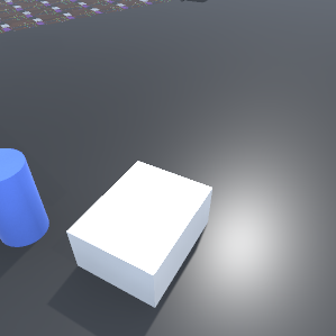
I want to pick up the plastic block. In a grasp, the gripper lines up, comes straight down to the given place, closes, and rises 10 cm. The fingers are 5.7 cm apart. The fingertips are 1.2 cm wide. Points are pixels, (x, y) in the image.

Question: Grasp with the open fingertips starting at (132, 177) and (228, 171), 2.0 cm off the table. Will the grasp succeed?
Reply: No
